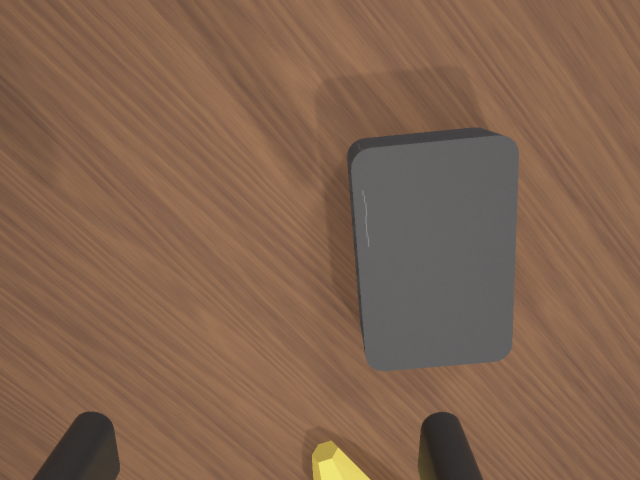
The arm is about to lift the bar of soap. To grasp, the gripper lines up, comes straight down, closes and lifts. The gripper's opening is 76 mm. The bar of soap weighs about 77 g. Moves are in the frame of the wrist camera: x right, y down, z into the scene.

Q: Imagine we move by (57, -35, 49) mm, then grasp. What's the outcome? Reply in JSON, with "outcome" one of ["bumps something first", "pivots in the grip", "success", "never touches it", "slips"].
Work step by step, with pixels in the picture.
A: Open fingertips: (336, 286) and (550, 287)
Their height above the table: 15 mm
Way in: clear.
The fingers overlap it by 9 mm from their tips.
Width at the pads: 52 mm
Once gripped, the pads press on it about 5° from head-on.
Weight: about 77 g
Center of mass: (429, 250), 12 mm horizontally from the middle of where it's gripped
The pads can hold that.
Answer: {"outcome": "success"}

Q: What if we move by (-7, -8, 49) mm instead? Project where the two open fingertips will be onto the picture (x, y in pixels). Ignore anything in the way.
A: (156, 363) and (370, 364)

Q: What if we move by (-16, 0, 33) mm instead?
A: (112, 399) and (347, 399)

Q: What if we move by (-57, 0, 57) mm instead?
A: (30, 378) and (235, 378)

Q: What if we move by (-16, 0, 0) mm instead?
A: (55, 443) and (354, 443)

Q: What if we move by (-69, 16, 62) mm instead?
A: (7, 415) and (205, 415)
